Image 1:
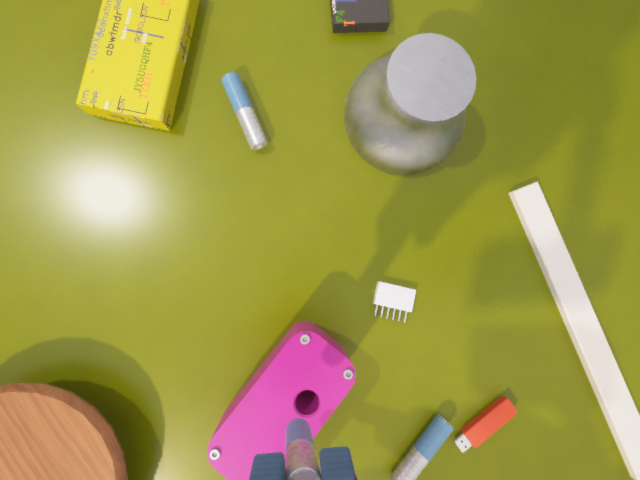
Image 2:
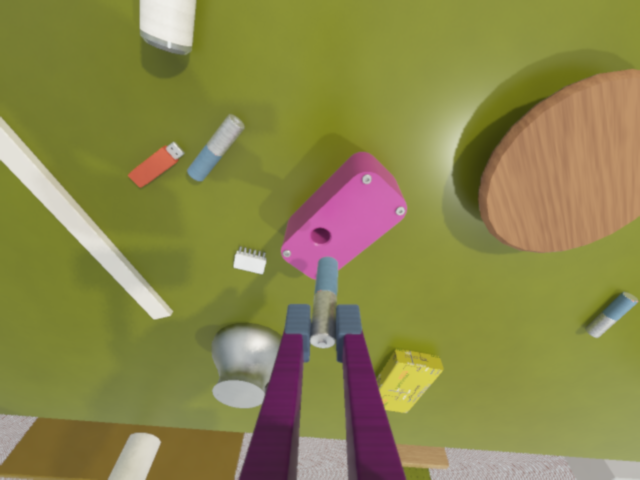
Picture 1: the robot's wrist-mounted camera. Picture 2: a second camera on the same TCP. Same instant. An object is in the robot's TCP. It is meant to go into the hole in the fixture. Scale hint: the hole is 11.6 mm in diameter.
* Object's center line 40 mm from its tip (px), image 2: (323, 332)
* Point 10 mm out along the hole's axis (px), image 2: (319, 246)
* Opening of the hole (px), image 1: (307, 403)
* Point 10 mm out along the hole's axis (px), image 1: (308, 412)
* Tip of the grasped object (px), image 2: (327, 263)
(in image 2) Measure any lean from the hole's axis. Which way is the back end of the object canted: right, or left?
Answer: It's canted left.
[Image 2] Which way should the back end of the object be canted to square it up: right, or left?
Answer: It should be canted right.
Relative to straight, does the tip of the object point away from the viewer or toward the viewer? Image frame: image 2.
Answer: toward
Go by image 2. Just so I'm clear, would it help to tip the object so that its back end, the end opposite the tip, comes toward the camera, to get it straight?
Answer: Yes
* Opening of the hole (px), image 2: (320, 236)
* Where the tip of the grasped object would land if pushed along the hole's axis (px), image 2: (328, 235)
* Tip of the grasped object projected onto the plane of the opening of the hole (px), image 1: (297, 406)
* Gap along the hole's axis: 26 mm
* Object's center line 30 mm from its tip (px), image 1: (301, 466)
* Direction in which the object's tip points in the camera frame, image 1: [-0.10, 0.18, 0.98]
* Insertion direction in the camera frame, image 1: [-0.07, 0.08, 0.99]
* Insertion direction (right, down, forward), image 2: [0.02, -0.57, 0.82]
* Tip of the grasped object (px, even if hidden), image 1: (298, 431)
